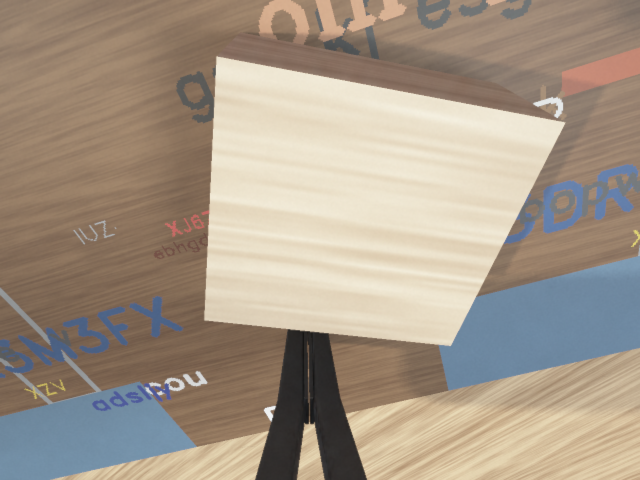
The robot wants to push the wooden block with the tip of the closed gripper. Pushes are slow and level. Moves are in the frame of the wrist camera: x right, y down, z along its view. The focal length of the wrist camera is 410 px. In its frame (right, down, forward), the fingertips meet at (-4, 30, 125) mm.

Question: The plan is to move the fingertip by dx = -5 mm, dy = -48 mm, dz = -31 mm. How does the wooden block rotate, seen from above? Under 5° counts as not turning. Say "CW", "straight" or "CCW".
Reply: CW

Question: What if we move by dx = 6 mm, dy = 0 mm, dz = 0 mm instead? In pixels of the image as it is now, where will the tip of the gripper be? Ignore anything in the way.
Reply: (326, 339)
